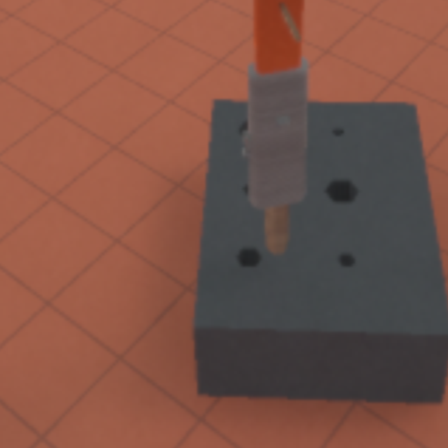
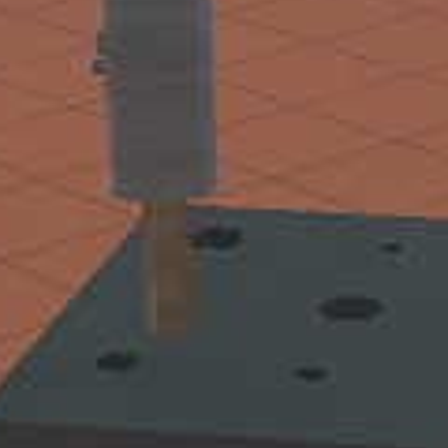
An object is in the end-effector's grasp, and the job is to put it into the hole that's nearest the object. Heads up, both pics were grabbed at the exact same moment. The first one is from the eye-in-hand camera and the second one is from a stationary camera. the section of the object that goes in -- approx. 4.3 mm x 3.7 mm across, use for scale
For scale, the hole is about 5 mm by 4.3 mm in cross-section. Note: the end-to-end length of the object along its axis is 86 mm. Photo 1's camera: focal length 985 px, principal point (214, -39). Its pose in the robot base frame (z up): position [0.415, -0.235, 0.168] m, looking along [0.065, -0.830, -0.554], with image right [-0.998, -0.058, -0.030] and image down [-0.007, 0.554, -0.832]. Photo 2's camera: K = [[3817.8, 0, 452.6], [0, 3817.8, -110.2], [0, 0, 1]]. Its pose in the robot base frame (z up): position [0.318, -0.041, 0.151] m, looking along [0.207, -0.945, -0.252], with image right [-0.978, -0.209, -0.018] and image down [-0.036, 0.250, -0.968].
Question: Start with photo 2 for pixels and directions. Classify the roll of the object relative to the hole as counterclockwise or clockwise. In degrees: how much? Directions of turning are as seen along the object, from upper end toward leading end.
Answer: Unclear from this view: probably between 6° clockwise and 29° counterclockwise. I'd look again from closer, or from another side.

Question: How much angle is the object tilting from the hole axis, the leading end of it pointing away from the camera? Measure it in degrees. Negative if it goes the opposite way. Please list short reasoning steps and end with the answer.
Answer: If it were straight, the object would be seen about 69° from end-on
It's seen about 69° from end-on
Its upper end leans 69 - 69 = 0°
=> 0

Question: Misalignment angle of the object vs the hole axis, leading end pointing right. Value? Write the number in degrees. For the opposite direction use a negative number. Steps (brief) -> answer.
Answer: Leading end at (169, 333)
20 mm back along its center line: (161, 126)
If it were straight, that would be at (161, 126)
The difference has a component of 0.0 px left
At about 11.06 px/mm, that's 0.0 / 11.06 = 0.0 mm
Its upper end leans asin(0.0 / 20) = 0° that way
=> 0
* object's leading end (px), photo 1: (276, 248)
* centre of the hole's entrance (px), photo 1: (249, 257)
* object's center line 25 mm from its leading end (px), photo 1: (277, 149)
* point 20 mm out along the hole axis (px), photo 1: (247, 181)
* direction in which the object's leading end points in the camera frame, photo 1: [0.03, 0.83, 0.55]
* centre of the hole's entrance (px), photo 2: (119, 361)
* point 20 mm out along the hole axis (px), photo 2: (110, 156)
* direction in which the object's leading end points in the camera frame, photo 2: [0.02, 0.97, 0.25]
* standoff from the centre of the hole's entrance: 3.4 mm
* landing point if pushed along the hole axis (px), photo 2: (171, 367)
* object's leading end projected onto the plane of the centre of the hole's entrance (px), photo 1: (276, 261)
